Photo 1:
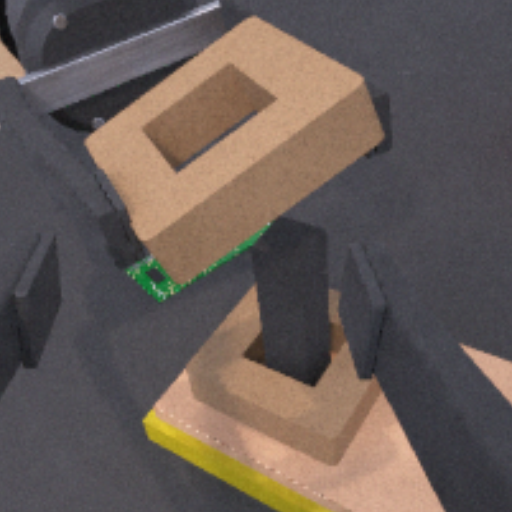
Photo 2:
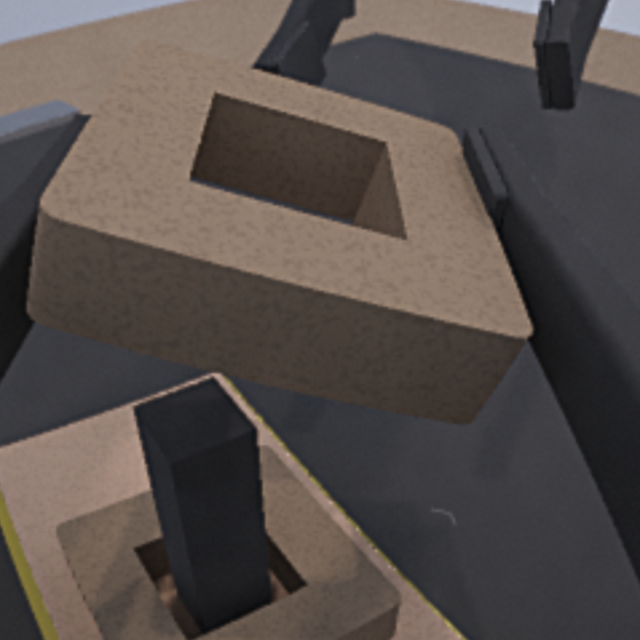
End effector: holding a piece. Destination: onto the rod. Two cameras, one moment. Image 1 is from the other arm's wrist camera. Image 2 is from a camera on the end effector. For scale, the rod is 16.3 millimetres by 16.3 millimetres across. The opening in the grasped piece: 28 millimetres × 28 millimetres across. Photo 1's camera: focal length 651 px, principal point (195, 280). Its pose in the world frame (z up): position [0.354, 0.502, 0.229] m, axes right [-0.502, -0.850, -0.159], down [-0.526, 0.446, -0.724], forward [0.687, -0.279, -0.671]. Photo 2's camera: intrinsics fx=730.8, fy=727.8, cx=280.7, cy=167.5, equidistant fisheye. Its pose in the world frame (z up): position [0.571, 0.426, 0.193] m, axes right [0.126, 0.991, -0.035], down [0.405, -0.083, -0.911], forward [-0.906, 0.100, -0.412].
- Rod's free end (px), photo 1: (288, 238)
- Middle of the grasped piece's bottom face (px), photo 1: (232, 161)
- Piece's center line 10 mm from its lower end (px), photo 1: (215, 132)
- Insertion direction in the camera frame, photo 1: [0.16, 0.72, 0.67]
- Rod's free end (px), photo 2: (193, 417)
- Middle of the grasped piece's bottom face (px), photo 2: (269, 247)
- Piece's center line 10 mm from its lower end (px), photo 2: (289, 191)
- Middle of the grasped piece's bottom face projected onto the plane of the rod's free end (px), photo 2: (277, 410)
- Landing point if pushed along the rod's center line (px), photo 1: (246, 259)
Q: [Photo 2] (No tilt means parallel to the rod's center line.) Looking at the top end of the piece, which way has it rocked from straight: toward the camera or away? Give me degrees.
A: Toward the camera, 7°
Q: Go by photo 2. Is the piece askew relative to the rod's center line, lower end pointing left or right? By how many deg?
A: 18° left
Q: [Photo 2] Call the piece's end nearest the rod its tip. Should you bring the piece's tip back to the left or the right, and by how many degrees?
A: The right, 18°
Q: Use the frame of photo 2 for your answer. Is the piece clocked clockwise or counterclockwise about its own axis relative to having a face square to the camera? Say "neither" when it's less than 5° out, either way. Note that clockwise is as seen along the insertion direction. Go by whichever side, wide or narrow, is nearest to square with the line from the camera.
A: Counterclockwise
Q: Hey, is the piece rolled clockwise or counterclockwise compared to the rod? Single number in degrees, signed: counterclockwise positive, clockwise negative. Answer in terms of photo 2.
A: -32
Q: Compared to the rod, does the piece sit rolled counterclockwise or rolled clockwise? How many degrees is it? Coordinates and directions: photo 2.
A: 32° clockwise
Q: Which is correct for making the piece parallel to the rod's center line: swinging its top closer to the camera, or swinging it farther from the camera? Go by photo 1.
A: Farther
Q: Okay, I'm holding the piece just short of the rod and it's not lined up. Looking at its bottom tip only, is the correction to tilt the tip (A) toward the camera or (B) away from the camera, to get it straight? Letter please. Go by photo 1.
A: A
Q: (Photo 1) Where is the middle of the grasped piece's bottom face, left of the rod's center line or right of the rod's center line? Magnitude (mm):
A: 12.7 mm left
